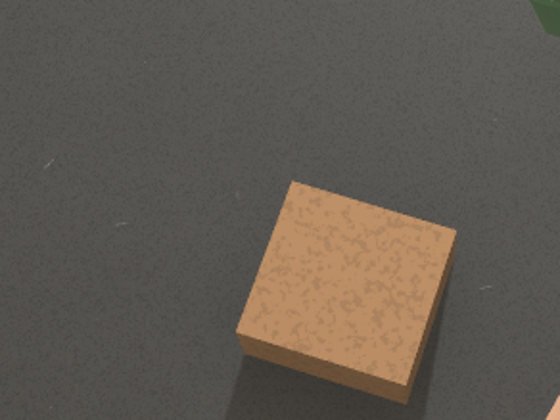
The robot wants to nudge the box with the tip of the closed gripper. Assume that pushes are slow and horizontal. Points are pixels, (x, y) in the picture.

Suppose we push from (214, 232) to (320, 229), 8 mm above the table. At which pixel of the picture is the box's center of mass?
(349, 292)

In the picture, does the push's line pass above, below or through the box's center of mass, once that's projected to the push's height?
Above it

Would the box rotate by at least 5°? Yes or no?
Yes
